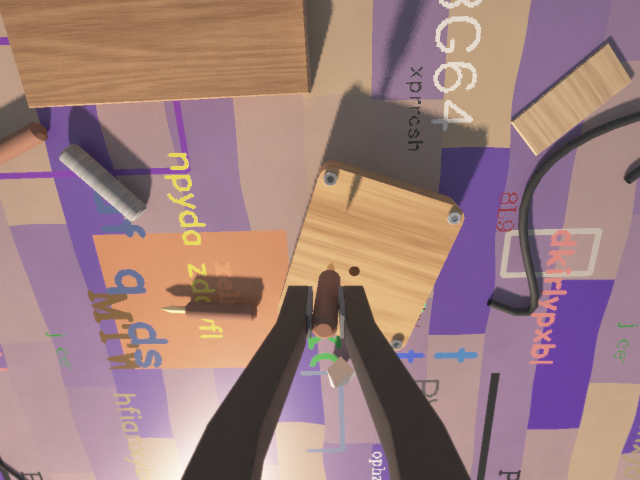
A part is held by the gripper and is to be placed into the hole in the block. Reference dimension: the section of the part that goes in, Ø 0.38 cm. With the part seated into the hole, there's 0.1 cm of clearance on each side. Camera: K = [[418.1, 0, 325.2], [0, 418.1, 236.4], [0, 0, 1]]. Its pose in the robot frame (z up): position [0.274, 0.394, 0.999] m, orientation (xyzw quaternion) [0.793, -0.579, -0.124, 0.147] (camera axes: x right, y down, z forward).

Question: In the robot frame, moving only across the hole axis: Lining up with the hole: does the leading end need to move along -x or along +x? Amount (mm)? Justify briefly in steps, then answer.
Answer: Move right ≈ 11.0 mm, along [0.34, -0.94, 0.00]
Move to the far side ≈ 10.4 mm, along [-0.94, -0.34, 0.00]
x: 11.0 × 0.34 + 10.4 × -0.94 = -6.0 mm
Final answer: -x, 6.0 mm
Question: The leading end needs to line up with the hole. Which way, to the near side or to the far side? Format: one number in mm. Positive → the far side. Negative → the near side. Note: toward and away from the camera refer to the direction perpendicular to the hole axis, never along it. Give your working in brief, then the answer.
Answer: Leading end at (331, 262), hole at (354, 271)
Gap along the axis ≈ 11.0 mm
Pushed straight in, it lands at (331, 253)
Its miss has a component of 18.6 px to the near side
Scale that way ≈ 1.79 px/mm
Offset = 18.6 / 1.79 = 10.4 mm
Final answer: 10.4
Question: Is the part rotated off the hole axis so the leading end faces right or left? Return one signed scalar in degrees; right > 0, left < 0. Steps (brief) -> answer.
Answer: Leading end at (331, 262)
50 mm back along its center line: (324, 322)
If it were straight, that would be at (329, 321)
The difference has a component of 5.2 px left
At about 2.73 px/mm, that's 5.2 / 2.73 = 1.9 mm
Its tail end leans asin(1.9 / 50) = 2° that way, so its leading end points right
Final answer: 2
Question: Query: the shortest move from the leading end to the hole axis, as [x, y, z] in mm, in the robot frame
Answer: [-6.1, -13.9, 0.0]
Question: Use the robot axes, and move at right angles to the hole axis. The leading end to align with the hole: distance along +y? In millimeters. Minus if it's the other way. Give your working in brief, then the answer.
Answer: Move right ≈ 11.0 mm, along [0.34, -0.94, 0.00]
Move to the far side ≈ 10.4 mm, along [-0.94, -0.34, 0.00]
y: 11.0 × -0.94 + 10.4 × -0.34 = -13.9 mm
Final answer: -13.9
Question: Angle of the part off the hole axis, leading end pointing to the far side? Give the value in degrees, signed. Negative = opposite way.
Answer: -1
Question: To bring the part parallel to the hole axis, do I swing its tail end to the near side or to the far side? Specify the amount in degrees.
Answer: near side, 1°
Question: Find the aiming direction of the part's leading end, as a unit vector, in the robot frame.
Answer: [0.02, -0.03, -1.00]
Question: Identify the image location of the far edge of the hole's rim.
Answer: (354, 276)
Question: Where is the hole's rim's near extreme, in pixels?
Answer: (354, 266)
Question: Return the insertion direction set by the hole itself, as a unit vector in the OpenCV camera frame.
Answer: [0.03, -0.38, 0.93]
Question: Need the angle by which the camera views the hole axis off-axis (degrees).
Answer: 27°
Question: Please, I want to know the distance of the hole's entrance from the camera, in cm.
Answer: 21.4 cm
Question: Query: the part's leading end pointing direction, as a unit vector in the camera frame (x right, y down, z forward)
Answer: [0.06, -0.39, 0.92]
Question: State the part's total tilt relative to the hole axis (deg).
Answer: 2°
